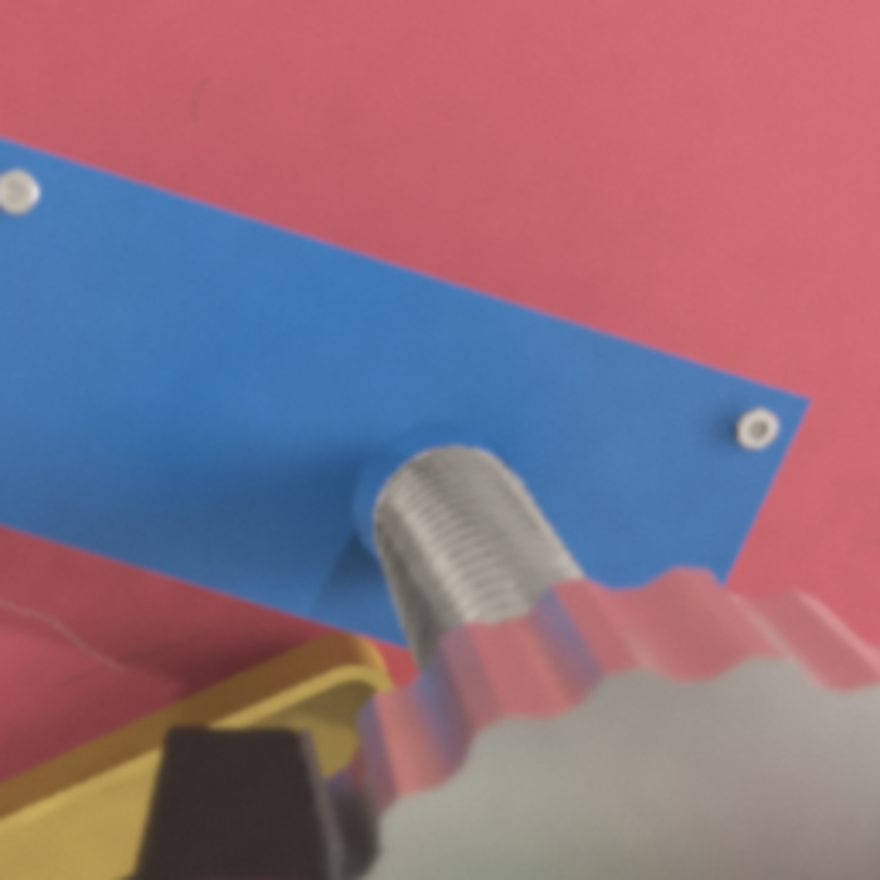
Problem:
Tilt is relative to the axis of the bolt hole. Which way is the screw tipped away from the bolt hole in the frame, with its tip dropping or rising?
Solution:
rising
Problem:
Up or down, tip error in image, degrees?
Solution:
Up 6°
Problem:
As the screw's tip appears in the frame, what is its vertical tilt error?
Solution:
Tip tilted up
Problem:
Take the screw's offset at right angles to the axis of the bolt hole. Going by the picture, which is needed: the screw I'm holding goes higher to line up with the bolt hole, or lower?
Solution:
higher
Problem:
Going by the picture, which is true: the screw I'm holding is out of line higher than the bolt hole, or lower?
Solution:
lower
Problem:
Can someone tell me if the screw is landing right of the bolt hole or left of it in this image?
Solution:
It's landing right of it.
